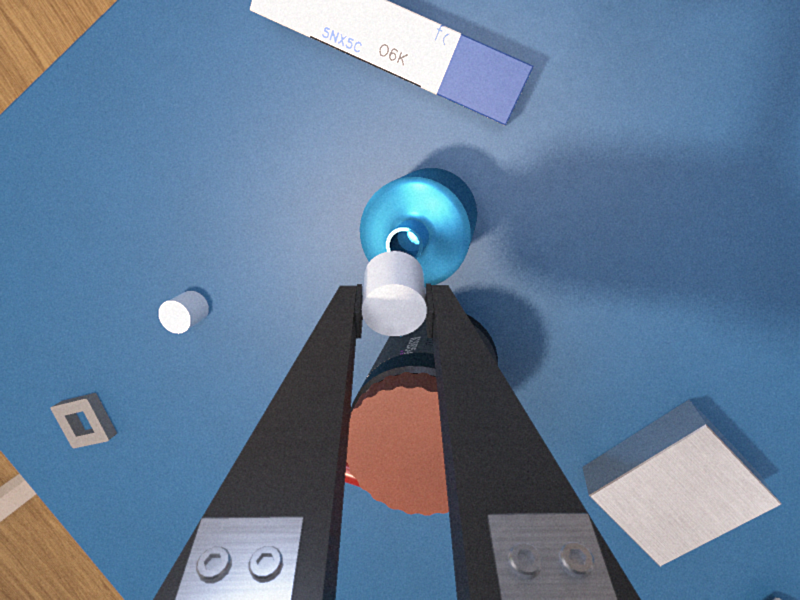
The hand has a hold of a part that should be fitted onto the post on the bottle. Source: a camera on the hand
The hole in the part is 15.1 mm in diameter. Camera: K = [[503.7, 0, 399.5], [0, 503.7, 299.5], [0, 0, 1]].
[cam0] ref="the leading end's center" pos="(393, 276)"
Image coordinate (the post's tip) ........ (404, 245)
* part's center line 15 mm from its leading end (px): (394, 303)
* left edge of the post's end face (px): (385, 245)
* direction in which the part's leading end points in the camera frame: [-0.01, -0.59, 0.81]
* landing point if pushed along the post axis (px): (407, 258)
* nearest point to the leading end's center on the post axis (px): (389, 262)
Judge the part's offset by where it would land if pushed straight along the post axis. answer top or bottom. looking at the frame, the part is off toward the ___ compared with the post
bottom
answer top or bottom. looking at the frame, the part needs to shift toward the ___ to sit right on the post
top
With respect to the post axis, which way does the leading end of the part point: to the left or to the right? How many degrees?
left, 12°
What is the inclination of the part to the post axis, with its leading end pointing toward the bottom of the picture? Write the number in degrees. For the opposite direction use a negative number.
-17
